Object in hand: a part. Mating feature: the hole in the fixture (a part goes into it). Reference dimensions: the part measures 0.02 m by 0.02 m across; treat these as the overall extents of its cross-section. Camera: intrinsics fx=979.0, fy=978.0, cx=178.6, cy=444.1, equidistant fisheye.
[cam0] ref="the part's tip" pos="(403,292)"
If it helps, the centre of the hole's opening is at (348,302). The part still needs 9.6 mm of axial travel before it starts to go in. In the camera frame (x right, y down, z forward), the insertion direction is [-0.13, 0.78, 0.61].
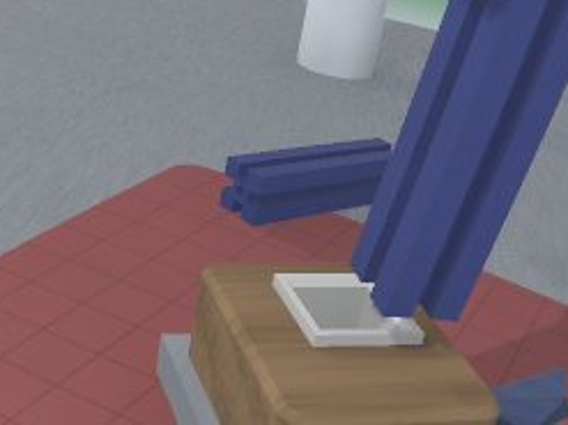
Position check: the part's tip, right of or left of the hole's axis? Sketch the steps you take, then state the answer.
Lower end at (403,292), hole at (348,302)
Gap along the axis ≈ 9.6 mm
Pushed straight in, it lands at (392,327)
Its miss has a component of 49.6 px right
Scale that way ≈ 4.23 px/mm
Offset = 49.6 / 4.23 = 11.7 mm
=> right

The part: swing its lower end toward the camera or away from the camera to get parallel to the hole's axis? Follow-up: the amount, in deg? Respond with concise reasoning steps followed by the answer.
Lower end at (403,292)
50 mm back along its center line: (485,98)
If it were straight, that would be at (458,85)
The difference has a component of 2.9 px toward the camera
At about 1.15 px/mm, that's 2.9 / 1.15 = 2.5 mm
Its rear end leans asin(2.5 / 50) = 3° that way, so its lower end points away from the camera
=> 3 degrees toward

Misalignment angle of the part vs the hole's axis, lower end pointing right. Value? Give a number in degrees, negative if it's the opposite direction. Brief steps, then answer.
Lower end at (403,292)
50 mm back along its center line: (485,98)
If it were straight, that would be at (458,85)
The difference has a component of 28.0 px right
At about 4.86 px/mm, that's 28.0 / 4.86 = 5.8 mm
Its rear end leans asin(5.8 / 50) = 7° that way, so its lower end points left
=> -7

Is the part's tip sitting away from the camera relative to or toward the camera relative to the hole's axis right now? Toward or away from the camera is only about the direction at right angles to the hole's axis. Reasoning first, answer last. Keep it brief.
Lower end at (403,292), hole at (348,302)
Gap along the axis ≈ 9.6 mm
Pushed straight in, it lands at (392,327)
Its miss has a component of 12.1 px toward the camera
Scale that way ≈ 1.97 px/mm
Offset = 12.1 / 1.97 = 6.1 mm
=> toward
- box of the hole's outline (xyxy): [294, 280, 403, 325]
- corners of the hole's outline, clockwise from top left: (294,280), (369,281), (403,325), (324,325)
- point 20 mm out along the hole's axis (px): (367,227)
